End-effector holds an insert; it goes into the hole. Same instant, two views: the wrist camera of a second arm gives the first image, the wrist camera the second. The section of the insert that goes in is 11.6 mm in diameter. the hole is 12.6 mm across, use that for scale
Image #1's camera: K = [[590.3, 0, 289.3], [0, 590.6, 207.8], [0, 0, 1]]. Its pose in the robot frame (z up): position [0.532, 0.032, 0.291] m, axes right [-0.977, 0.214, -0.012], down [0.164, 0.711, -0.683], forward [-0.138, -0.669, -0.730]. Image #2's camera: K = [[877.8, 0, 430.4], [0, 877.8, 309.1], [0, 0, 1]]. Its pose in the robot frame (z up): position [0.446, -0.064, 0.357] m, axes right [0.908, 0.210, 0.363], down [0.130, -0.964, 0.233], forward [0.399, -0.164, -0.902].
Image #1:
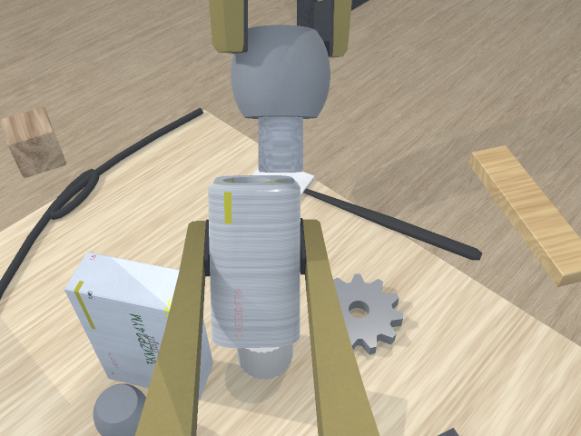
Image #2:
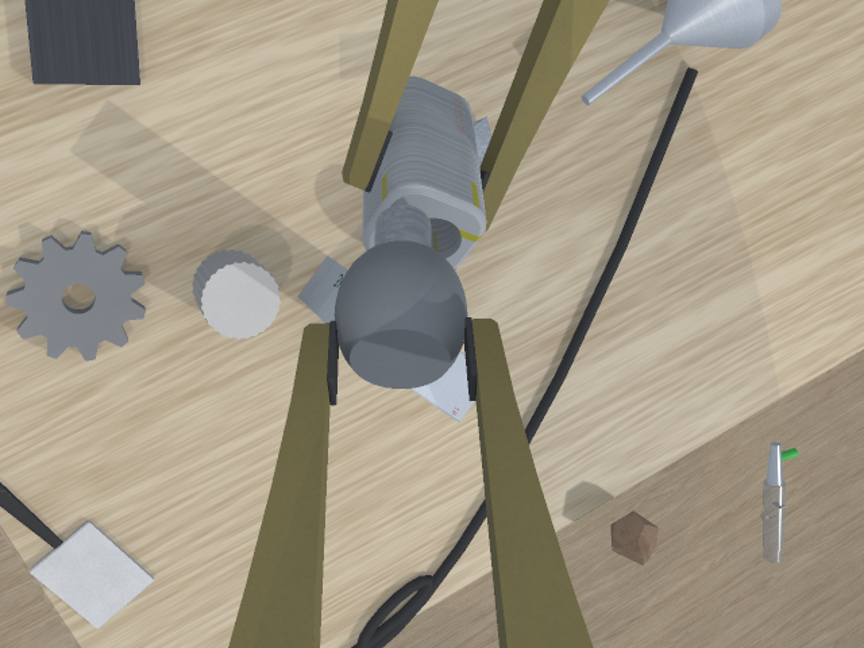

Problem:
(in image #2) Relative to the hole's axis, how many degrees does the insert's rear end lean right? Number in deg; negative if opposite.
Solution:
-2

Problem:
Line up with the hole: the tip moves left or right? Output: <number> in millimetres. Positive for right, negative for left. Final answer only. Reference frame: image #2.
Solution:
6.0

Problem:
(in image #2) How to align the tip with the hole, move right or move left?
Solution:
right

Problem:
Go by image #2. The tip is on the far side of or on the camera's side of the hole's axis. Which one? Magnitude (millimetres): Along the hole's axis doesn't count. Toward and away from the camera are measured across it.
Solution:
camera's side, 7.4 mm

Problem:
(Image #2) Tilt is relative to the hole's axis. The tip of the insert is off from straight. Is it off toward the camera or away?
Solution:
toward

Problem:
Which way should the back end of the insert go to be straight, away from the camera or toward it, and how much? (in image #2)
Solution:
Toward the camera, 4 degrees.
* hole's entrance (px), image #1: x=246, y=180
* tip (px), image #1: x=280, y=171
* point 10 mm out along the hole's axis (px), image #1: x=246, y=142
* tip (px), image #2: x=403, y=223
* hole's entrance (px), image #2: x=432, y=240
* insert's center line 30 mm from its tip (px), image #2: x=400, y=337
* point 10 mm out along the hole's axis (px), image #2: x=434, y=272
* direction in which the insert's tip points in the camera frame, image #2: [0.00, -0.77, 0.63]
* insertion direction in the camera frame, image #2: [-0.04, -0.73, 0.68]
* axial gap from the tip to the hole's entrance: 2.5 mm
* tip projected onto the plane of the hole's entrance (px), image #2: x=403, y=215
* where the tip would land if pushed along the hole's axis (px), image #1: x=280, y=181
